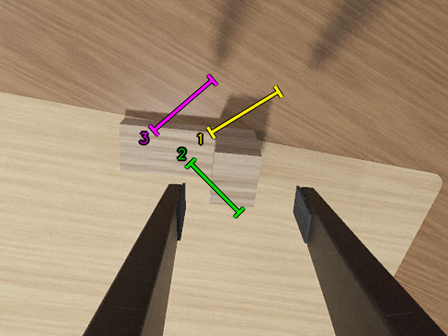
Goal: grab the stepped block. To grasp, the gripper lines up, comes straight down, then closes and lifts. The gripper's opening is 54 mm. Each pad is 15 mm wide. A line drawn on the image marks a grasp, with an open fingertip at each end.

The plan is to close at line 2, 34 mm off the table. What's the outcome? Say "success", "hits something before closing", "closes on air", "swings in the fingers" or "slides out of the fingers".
slides out of the fingers
